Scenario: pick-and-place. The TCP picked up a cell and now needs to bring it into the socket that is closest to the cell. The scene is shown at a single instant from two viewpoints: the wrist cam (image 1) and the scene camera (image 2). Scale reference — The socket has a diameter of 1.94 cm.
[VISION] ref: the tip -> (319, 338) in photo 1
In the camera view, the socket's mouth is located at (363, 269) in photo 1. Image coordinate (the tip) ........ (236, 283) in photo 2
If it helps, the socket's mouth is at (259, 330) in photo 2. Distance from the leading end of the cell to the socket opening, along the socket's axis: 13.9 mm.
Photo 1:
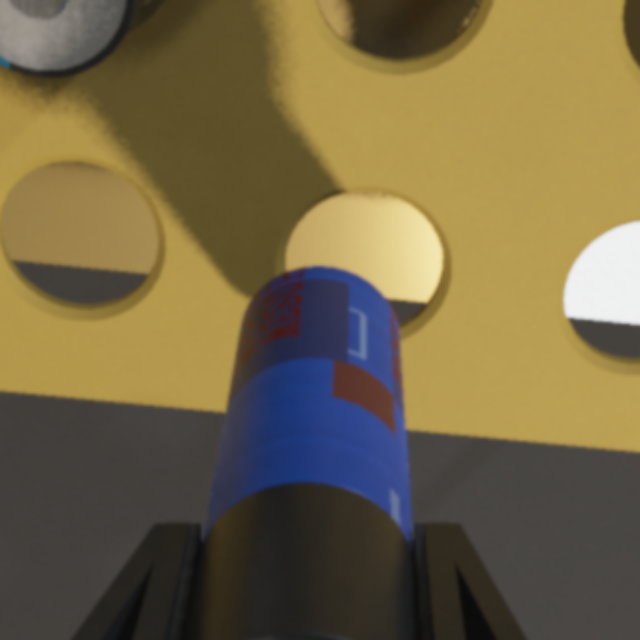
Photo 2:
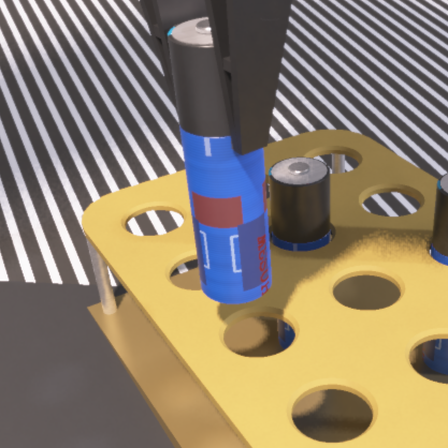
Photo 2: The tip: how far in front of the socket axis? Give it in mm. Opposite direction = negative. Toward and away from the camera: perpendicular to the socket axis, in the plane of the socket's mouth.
-3.0

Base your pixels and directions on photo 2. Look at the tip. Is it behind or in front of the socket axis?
behind
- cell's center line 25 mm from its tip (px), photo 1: (313, 450)
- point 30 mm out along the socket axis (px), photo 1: (365, 385)
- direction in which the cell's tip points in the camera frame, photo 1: [0.00, -0.49, 0.87]
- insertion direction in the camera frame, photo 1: [0.00, -0.49, 0.87]
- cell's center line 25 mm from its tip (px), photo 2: (228, 198)
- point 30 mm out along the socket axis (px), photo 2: (251, 235)
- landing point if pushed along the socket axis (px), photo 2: (240, 325)
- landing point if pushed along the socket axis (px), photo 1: (322, 288)
